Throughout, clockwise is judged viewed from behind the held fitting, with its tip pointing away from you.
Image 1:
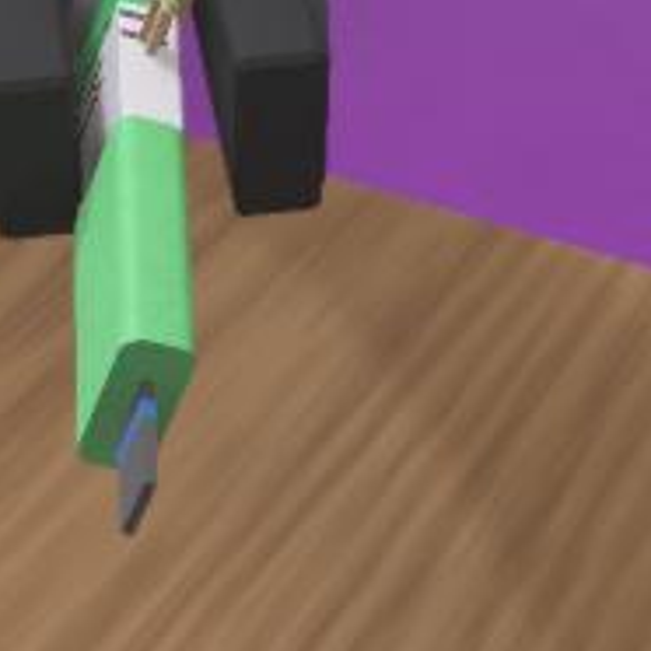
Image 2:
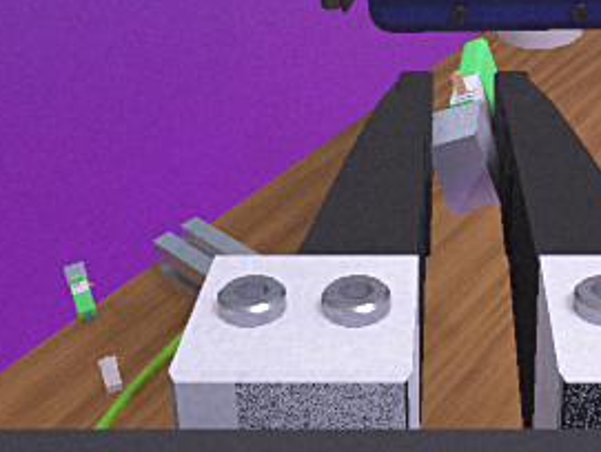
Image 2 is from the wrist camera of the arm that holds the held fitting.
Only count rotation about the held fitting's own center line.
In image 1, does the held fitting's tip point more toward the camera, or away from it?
Toward
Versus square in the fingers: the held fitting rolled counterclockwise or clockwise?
Counterclockwise
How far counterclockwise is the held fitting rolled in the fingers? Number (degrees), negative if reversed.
20
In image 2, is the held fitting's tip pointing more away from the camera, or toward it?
Away
